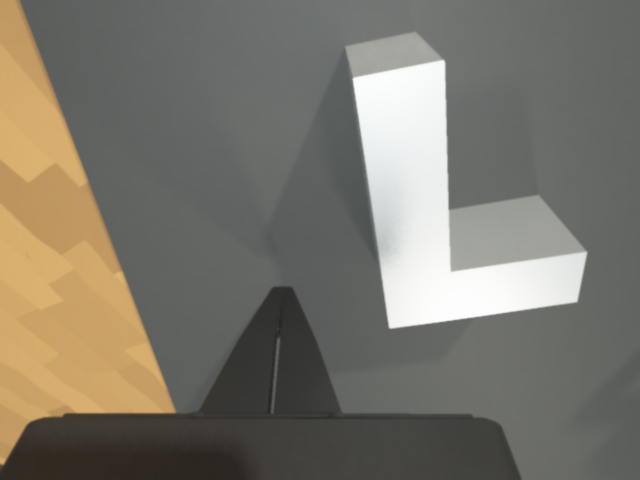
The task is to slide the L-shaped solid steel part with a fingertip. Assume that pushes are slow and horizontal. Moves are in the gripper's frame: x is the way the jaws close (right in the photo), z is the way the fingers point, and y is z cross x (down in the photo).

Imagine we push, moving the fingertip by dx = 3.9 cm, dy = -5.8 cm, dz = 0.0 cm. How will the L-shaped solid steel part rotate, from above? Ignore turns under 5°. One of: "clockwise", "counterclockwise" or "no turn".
clockwise

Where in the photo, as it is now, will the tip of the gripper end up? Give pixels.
[410, 143]
